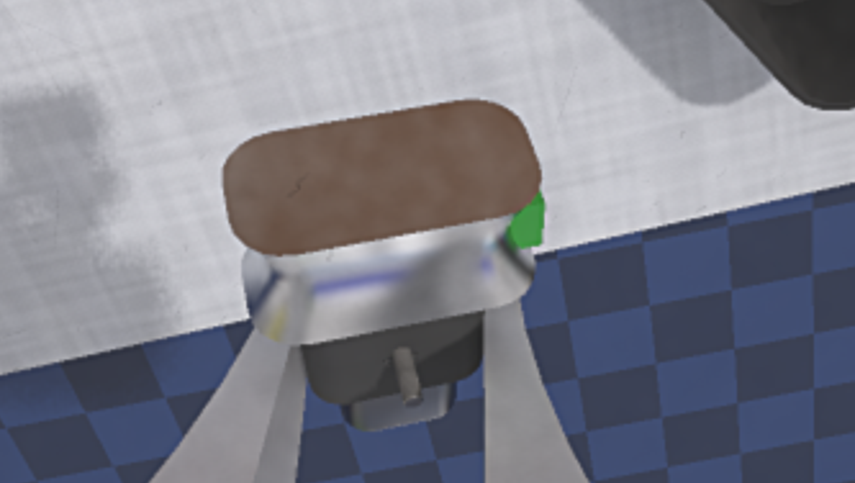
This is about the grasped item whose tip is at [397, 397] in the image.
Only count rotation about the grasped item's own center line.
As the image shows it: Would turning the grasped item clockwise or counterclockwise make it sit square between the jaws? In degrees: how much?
Clockwise, 14 degrees
